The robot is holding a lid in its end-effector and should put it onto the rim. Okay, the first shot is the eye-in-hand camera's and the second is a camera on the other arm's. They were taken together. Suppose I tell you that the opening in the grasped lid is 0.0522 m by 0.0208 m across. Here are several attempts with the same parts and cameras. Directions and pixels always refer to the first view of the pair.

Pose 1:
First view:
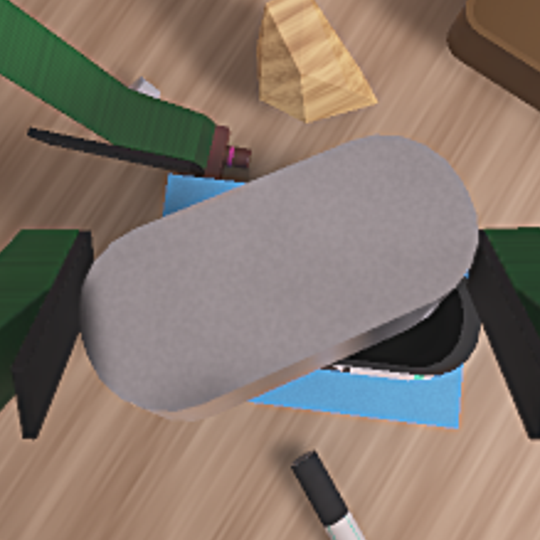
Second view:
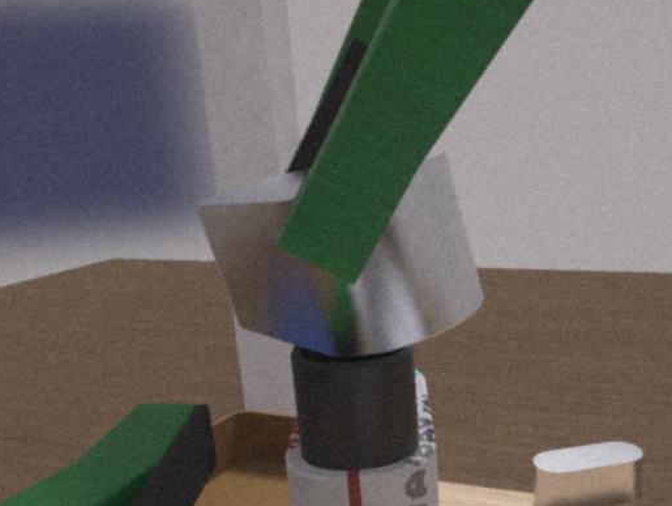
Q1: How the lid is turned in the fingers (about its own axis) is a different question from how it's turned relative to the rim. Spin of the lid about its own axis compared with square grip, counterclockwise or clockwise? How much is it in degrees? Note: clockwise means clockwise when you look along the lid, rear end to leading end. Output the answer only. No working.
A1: Counterclockwise, 23°

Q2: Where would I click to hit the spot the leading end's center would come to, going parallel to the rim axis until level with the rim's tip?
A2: [281, 297]

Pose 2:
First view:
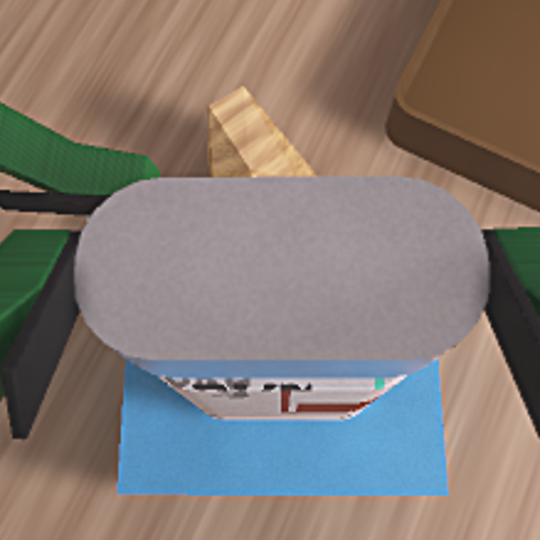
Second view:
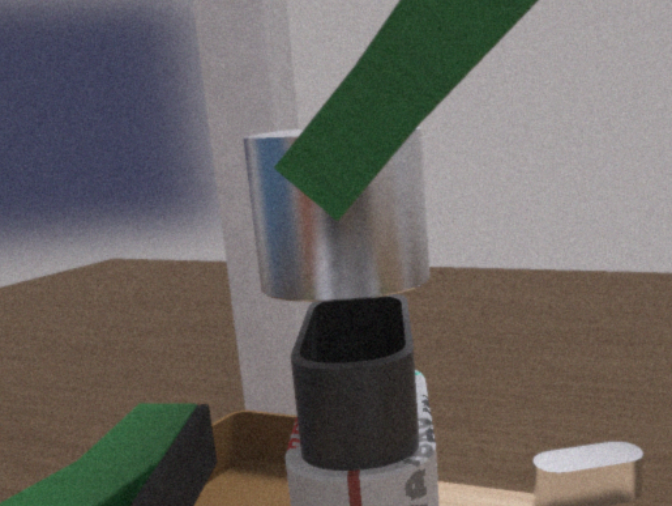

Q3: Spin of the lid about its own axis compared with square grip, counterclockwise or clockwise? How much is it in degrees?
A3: 0°

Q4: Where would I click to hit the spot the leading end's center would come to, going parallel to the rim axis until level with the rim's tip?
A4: [281, 310]

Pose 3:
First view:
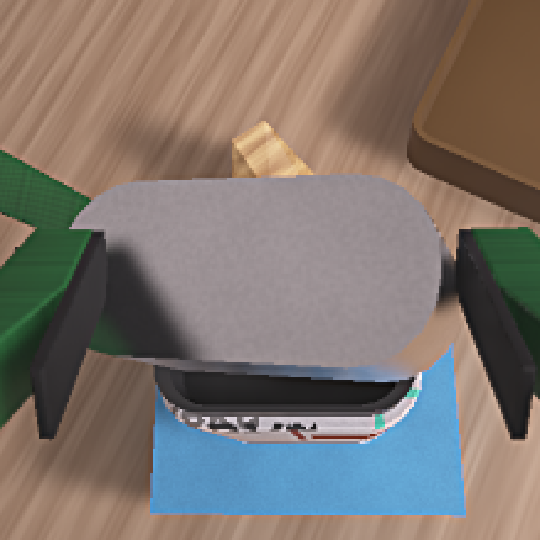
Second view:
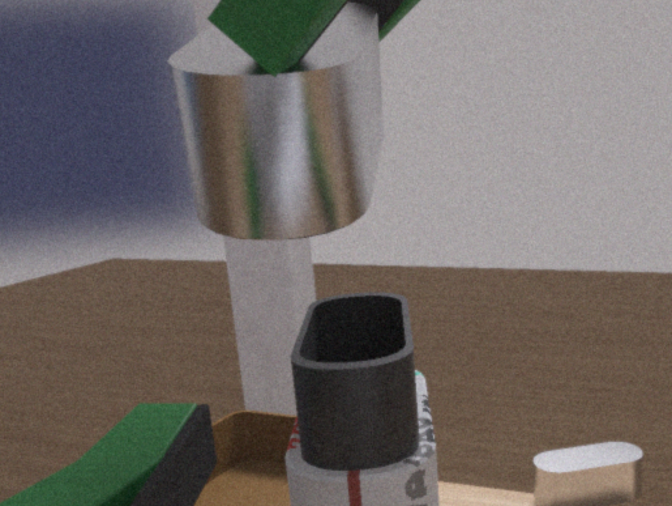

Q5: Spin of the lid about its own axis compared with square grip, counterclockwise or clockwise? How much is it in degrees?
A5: Clockwise, 5°

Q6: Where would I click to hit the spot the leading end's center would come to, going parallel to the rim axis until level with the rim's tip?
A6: [292, 322]
